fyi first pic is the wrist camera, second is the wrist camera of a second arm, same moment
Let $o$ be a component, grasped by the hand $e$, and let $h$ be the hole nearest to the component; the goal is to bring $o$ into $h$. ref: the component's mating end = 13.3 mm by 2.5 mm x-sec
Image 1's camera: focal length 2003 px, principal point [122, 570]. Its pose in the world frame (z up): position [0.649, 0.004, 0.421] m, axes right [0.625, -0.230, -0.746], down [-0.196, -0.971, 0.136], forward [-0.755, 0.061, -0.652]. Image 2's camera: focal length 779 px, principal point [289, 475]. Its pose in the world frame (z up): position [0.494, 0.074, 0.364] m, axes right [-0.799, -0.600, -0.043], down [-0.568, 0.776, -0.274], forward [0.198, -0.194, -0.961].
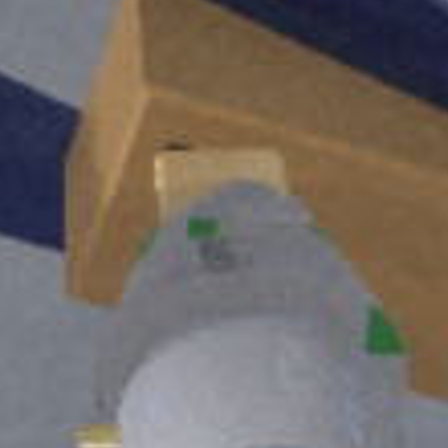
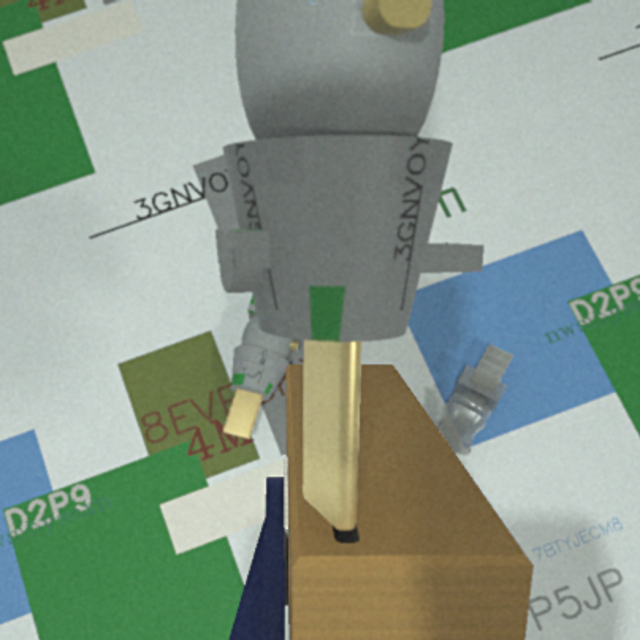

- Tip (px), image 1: [219, 159]
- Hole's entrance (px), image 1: [223, 171]
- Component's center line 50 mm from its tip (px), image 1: [259, 442]
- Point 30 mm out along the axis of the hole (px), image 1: [242, 324]
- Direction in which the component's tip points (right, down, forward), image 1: [-0.03, -0.64, 0.77]
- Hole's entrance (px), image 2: [343, 520]
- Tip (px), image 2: [328, 511]
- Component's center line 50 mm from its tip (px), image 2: [336, 51]
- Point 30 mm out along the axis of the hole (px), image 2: [349, 272]
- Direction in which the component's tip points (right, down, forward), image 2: [0.00, 0.95, 0.32]
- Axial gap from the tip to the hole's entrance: 1.8 mm
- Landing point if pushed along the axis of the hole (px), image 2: [327, 524]
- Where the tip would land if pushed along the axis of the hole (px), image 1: [218, 151]
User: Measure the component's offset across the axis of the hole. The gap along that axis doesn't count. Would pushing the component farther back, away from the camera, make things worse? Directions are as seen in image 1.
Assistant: No
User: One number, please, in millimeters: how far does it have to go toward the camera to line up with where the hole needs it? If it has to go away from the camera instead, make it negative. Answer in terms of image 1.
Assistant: -2.4 mm
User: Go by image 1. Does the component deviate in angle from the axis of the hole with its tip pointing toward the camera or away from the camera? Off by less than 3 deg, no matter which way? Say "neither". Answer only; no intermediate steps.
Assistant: neither
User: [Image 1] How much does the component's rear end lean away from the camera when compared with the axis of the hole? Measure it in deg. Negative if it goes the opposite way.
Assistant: 0
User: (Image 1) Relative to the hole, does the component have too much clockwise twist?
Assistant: No.
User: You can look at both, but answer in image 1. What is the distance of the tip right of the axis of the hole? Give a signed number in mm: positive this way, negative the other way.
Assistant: -0.3
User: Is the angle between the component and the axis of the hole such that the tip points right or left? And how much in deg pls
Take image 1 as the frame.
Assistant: Left, 1 deg
